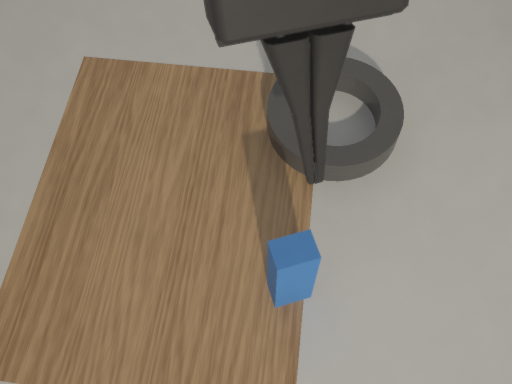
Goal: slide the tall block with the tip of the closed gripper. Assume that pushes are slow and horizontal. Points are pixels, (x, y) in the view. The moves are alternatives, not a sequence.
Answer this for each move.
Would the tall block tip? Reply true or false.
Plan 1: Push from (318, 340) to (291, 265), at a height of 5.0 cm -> true
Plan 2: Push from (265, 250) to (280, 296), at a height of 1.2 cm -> false
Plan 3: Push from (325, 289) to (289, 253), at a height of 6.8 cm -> true
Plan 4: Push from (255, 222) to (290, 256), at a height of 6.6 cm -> true
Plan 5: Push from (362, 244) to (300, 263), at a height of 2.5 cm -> false
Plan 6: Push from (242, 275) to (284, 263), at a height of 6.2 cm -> true
